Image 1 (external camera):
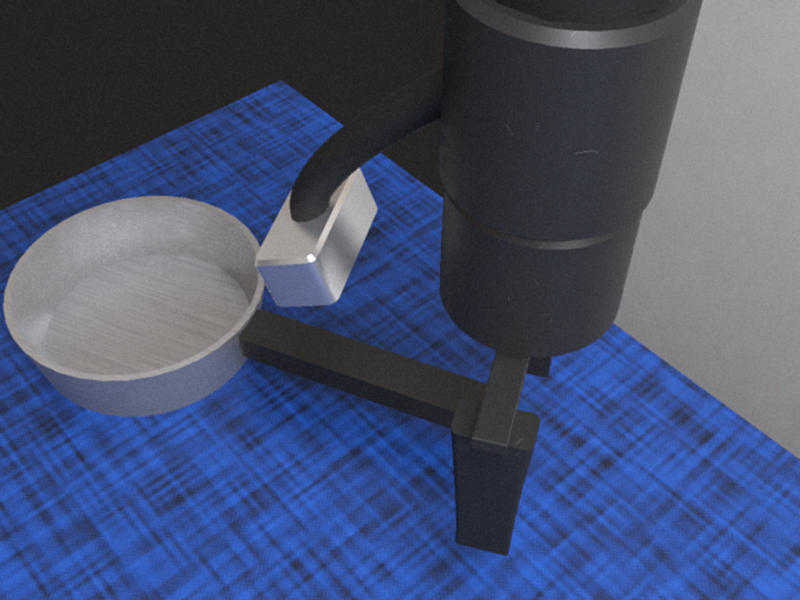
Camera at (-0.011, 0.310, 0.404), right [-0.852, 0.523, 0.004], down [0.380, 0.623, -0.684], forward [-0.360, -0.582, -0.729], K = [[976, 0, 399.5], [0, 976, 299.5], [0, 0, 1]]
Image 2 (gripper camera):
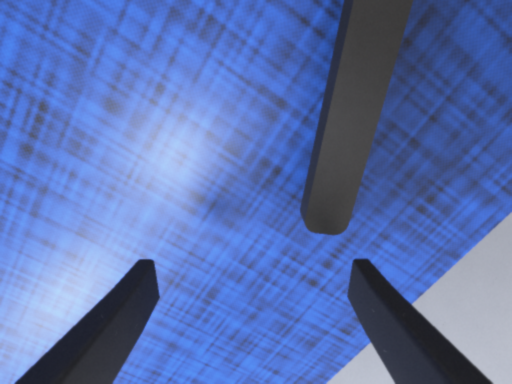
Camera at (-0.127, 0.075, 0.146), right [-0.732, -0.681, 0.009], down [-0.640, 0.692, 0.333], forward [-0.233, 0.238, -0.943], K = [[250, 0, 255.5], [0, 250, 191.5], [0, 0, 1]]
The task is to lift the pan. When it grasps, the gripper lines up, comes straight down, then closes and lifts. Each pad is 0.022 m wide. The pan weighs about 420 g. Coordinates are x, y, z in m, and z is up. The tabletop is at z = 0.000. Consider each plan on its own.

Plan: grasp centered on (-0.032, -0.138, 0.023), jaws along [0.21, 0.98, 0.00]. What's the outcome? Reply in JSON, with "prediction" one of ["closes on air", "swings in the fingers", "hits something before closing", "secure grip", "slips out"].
{"prediction": "hits something before closing"}

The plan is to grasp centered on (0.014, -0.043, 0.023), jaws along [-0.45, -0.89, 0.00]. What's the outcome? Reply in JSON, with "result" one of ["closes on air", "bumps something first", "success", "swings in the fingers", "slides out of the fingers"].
{"result": "bumps something first"}
